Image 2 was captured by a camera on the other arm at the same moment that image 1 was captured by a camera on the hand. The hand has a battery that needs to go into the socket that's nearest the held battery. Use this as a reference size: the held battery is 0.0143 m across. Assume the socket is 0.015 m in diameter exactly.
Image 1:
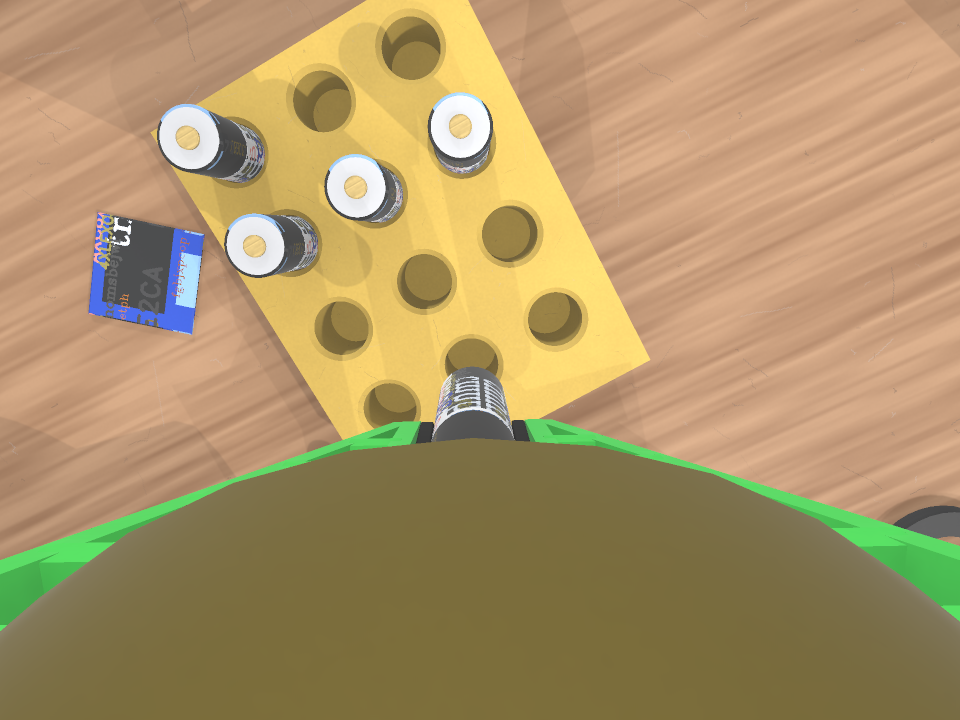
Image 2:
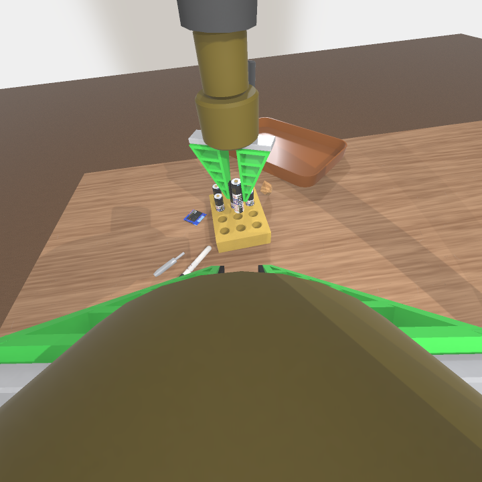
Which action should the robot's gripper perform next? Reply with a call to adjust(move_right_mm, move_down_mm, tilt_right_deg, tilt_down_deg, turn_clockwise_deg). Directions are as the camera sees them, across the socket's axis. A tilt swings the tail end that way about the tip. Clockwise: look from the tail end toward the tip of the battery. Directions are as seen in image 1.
adjust(0.0, 0.8, 0, 0, 0)
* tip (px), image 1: [472, 397]
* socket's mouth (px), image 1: [471, 365]
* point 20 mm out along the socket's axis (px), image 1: [471, 382]
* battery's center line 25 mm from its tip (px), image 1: [472, 434]
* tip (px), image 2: [239, 210]
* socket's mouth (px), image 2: [240, 227]
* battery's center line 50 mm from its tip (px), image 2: [236, 181]
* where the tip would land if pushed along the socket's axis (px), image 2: [240, 226]
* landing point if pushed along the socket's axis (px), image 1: [471, 362]
